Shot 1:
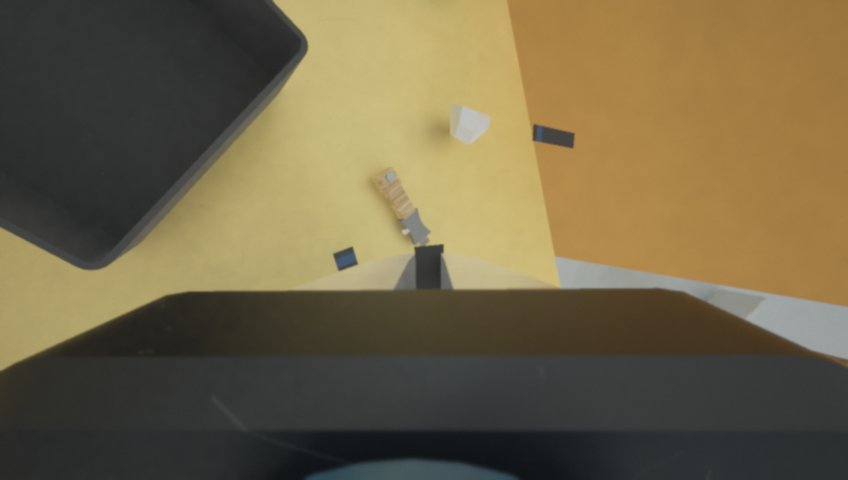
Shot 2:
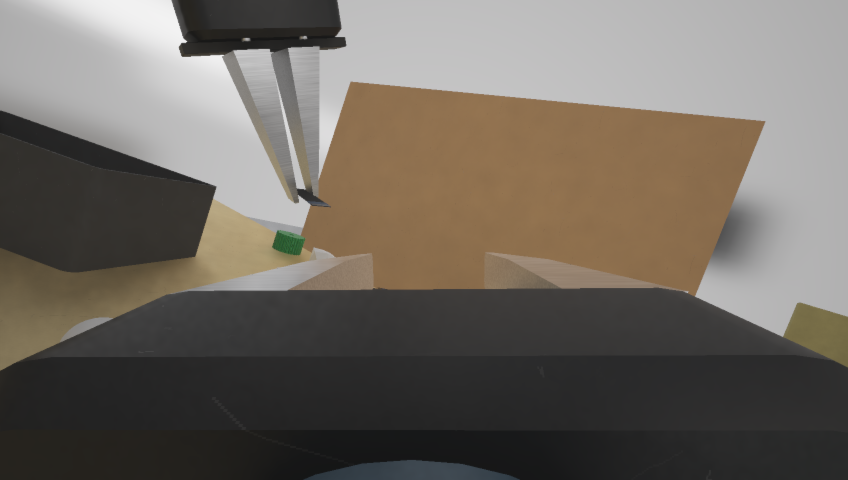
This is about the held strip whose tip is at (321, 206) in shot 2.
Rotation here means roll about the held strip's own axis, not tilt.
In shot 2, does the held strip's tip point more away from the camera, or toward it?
toward
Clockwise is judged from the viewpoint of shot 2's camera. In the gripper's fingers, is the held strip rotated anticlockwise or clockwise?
clockwise
